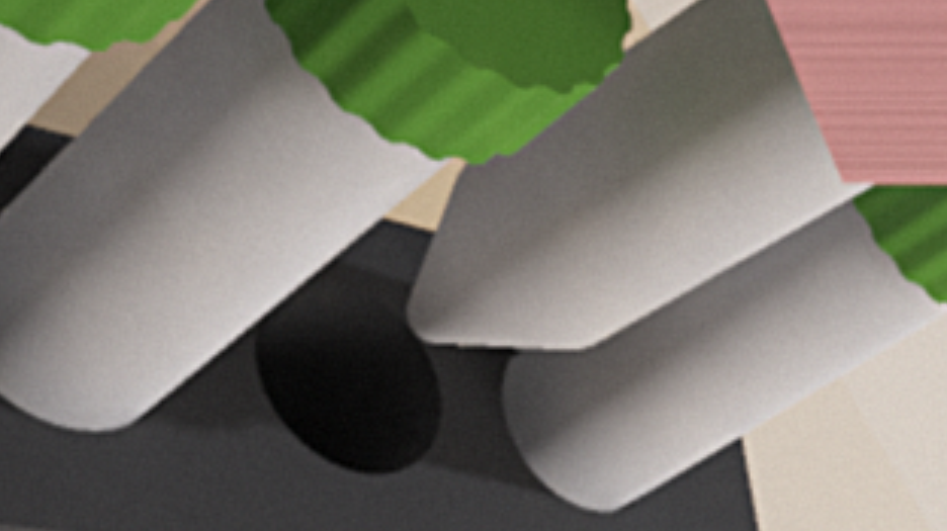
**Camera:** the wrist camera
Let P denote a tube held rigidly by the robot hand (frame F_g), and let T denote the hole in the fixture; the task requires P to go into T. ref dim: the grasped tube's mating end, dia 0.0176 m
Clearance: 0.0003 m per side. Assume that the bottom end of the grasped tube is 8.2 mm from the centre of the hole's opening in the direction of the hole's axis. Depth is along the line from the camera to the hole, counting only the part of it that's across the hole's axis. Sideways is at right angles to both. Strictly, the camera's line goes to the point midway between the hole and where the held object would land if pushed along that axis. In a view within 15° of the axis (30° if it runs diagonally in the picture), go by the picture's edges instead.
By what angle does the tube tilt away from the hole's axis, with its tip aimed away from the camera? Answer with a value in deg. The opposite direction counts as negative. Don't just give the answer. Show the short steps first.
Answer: Tip at [428, 318]
30 mm back along its center line: [653, 175]
If it were straight, that would be at [649, 152]
The difference has a component of 10.3 px toward the camera
At about 8.06 px/mm, that's 10.3 / 8.06 = 1.3 mm
Its back end leans asin(1.3 / 30) = 2° that way, so its tip points away from the camera
So: 2
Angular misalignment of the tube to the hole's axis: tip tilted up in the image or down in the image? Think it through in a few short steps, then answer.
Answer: Tip at [428, 318]
30 mm back along its center line: [653, 175]
If it were straight, that would be at [649, 152]
The difference has a component of 21.4 px down in the image
At about 13.41 px/mm, that's 21.4 / 13.41 = 1.6 mm
Its back end leans asin(1.6 / 30) = 3° that way, so its tip points up in the image
So: up
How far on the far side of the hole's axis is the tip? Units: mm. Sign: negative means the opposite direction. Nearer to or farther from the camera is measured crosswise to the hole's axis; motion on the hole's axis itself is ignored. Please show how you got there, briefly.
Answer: Tip at [428, 318], hole at [351, 377]
Gap along the axis ≈ 8.2 mm
Pushed straight in, it lands at [375, 358]
Its miss has a component of 31.1 px away from the camera
Scale that way ≈ 8.56 px/mm
Offset = 31.1 / 8.56 = 3.6 mm
So: 3.6
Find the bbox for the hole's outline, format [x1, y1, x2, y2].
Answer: [254, 282, 441, 474]
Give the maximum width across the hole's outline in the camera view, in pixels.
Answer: 216 px
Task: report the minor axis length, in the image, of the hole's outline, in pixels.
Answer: 157 px
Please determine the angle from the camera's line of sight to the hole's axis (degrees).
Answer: 42 deg
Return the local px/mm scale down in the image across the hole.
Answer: 11.9
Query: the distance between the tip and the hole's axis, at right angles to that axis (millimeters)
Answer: 3.6 mm
